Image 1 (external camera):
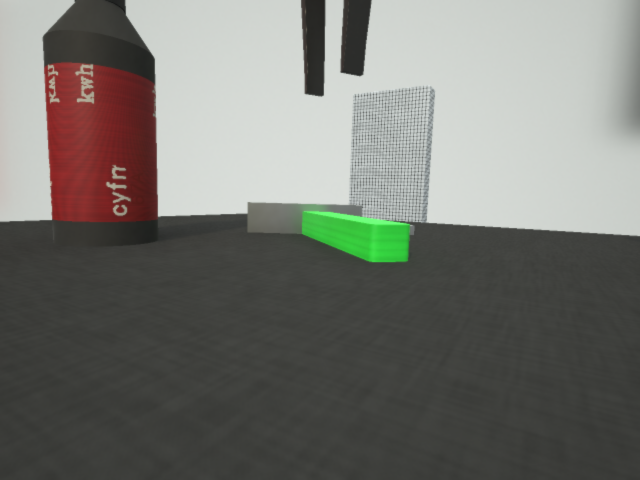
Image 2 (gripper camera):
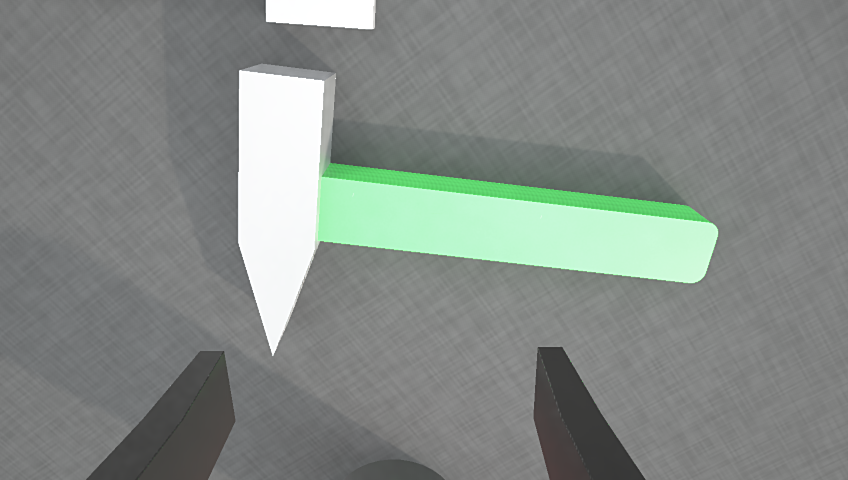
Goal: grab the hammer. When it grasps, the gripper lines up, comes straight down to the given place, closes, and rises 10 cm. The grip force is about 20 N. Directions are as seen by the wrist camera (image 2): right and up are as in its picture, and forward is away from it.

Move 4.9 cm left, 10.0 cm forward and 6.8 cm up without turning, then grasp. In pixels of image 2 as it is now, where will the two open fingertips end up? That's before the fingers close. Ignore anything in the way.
[186, 136] and [350, 133]

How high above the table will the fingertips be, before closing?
0.6 cm

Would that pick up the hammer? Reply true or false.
true
